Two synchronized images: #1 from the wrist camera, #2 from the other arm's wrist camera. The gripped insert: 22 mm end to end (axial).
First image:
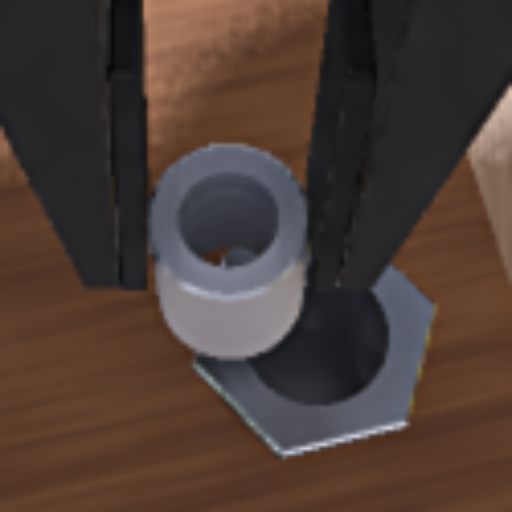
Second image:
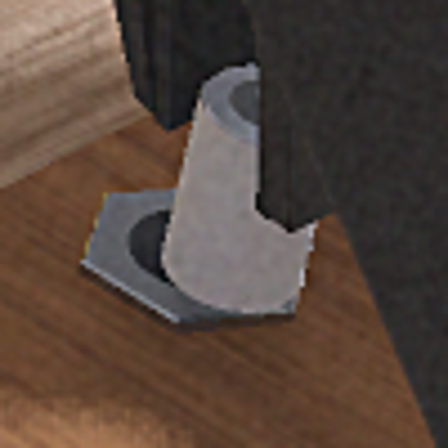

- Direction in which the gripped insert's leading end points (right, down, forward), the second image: [-0.26, 0.76, 0.60]
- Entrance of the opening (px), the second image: [198, 249]
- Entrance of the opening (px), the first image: [316, 334]
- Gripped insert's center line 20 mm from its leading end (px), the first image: [228, 226]
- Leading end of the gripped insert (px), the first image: [231, 288]
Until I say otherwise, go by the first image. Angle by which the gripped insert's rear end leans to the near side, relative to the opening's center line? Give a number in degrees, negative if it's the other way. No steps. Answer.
+1
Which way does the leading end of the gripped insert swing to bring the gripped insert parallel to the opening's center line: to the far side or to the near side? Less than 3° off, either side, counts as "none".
none
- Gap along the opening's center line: 5.0 mm
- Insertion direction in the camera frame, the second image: [-0.21, 0.78, 0.58]
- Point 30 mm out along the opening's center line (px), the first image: [346, 241]
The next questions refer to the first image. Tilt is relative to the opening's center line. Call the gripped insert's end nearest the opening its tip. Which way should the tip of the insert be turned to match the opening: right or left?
Left
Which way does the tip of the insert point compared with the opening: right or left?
Right
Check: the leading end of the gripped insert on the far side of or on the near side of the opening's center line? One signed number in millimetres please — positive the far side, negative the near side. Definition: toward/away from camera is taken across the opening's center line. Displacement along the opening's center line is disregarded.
+1.4
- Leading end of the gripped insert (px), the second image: [231, 268]
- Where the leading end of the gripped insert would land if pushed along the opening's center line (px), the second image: [223, 304]
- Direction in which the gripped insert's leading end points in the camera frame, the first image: [0.05, 0.34, 0.94]
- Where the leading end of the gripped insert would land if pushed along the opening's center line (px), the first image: [229, 302]
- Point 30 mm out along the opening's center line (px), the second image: [241, 25]
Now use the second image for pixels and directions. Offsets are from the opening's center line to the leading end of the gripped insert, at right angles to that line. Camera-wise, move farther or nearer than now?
Farther
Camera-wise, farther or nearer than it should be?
Nearer
